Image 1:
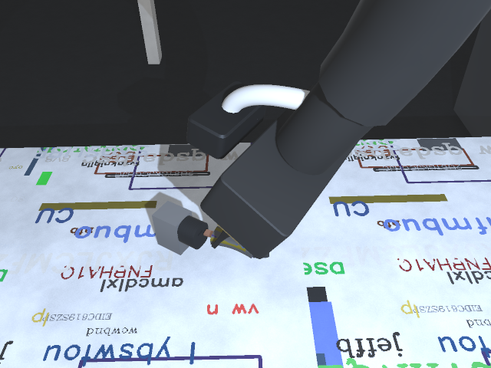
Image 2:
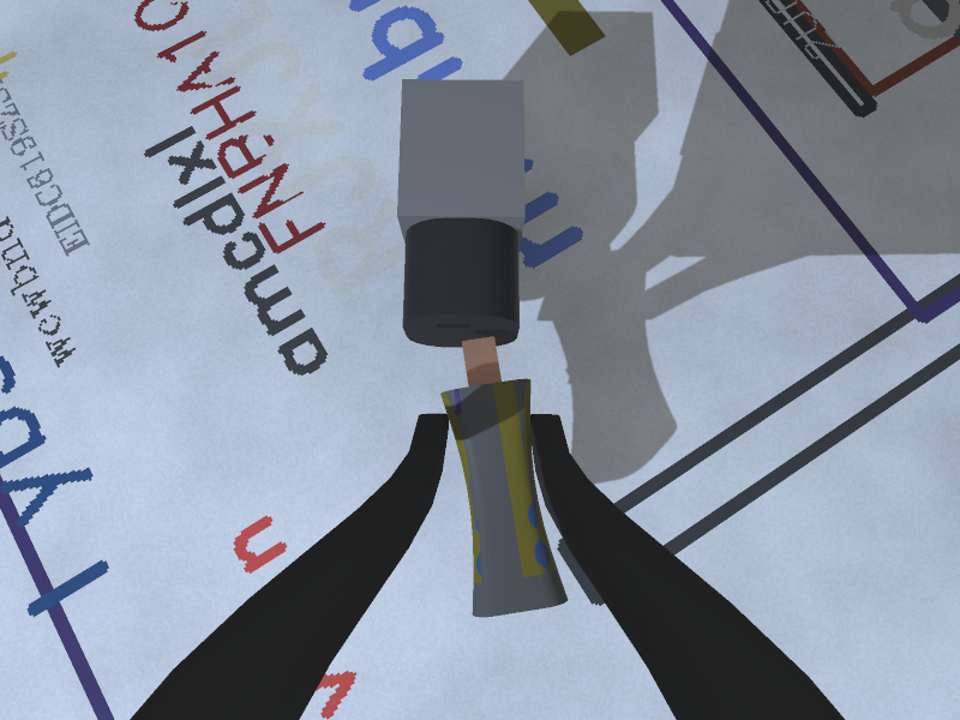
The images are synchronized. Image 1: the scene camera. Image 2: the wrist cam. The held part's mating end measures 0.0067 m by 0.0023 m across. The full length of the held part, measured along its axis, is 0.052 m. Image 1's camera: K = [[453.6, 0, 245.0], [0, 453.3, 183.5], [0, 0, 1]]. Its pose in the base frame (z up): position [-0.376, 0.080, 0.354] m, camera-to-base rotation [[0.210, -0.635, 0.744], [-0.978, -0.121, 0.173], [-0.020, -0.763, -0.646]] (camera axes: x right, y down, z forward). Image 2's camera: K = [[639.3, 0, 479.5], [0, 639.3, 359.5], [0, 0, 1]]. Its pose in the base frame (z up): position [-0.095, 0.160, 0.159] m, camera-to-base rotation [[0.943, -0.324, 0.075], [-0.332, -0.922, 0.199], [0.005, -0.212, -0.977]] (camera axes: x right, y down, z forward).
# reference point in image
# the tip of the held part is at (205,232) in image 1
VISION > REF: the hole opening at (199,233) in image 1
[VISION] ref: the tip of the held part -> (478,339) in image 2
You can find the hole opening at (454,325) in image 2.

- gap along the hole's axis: 2.5 mm
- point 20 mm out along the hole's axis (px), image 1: (216,241)
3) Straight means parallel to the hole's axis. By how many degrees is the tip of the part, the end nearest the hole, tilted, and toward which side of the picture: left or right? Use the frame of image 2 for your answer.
9° to the left
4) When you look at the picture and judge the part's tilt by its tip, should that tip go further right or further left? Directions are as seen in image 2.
The tip should go further right.
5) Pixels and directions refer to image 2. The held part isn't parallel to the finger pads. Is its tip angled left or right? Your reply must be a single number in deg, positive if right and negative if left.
-9
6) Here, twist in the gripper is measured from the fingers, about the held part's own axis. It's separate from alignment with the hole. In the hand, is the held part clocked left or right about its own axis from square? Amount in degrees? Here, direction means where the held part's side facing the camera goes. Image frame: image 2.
0°
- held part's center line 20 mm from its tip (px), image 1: (223,238)
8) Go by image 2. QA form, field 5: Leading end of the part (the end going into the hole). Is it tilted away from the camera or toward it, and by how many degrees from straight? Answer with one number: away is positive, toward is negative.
-3°
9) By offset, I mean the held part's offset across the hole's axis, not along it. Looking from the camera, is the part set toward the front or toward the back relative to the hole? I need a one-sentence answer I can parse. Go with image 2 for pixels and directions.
It is set toward the back.
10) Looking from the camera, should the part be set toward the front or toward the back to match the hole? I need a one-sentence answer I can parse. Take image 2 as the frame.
It should be set toward the front.
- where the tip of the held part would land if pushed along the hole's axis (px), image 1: (203,231)
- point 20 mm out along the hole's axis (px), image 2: (452,424)
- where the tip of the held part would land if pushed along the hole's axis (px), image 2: (478,328)
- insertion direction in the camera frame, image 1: [-0.85, -0.33, 0.41]
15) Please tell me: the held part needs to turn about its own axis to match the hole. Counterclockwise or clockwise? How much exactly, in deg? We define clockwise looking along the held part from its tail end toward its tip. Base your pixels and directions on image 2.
1° clockwise
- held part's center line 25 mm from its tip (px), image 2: (497,461)
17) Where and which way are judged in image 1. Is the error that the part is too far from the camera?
Yes
